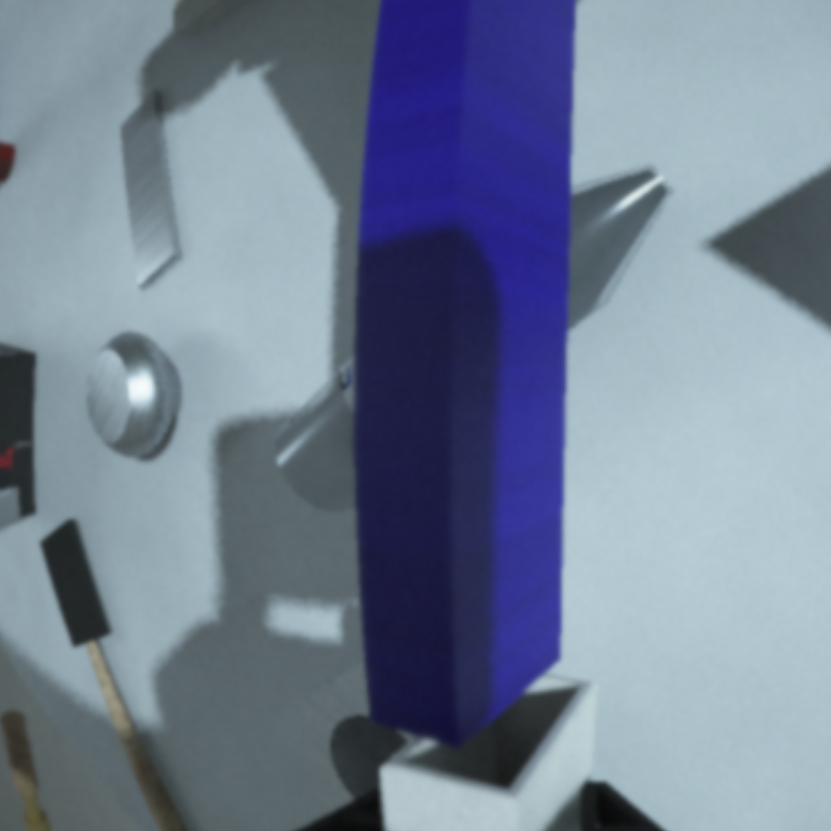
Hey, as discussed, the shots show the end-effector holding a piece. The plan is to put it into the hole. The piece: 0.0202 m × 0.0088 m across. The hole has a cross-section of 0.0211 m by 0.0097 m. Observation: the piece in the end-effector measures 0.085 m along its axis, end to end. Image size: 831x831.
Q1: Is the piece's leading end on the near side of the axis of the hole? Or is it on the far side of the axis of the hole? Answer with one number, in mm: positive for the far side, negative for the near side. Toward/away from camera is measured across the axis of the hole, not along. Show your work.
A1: Tip at (474, 689), hole at (501, 719)
Gap along the axis ≈ 2.8 mm
Pushed straight in, it lands at (474, 715)
Its miss has a component of 4.0 px to the far side
Scale that way ≈ 5.09 px/mm
Offset = 4.0 / 5.09 = 0.8 mm
Final answer: 0.8
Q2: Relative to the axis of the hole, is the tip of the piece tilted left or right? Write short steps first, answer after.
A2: Tip at (474, 689)
50 mm back along its center line: (480, 133)
If it were straight, that would be at (497, 130)
The difference has a component of 17.4 px left
At about 11.54 px/mm, that's 17.4 / 11.54 = 1.5 mm
Its back end leans asin(1.5 / 50) = 2° that way, so its tip points right
Final answer: Right
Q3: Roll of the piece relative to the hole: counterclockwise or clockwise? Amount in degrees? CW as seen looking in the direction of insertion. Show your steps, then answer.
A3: Across its tip, its midline runs from (434, 679) to (516, 699)
Matched to the hole, that would run from (432, 681) to (518, 697)
So it's rolled about 6° clockwise
Final answer: 6 deg clockwise
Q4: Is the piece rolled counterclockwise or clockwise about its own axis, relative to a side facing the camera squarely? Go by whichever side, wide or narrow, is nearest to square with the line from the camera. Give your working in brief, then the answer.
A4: Across its tip, its midline runs from (434, 679) to (516, 699)
Square to the camera, that would run from (427, 689) to (521, 688)
So it's rolled about 31° clockwise
Final answer: Clockwise
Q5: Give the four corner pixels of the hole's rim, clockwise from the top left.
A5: (400, 761), (497, 668), (582, 683), (509, 790)
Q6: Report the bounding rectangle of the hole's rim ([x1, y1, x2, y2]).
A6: [400, 668, 582, 790]
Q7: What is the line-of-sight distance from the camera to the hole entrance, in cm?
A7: 6.5 cm
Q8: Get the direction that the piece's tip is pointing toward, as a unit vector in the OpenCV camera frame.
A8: [-0.02, 0.99, 0.14]
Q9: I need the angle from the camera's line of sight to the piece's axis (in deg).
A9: 64
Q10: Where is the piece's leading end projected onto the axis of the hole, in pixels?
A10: (502, 693)
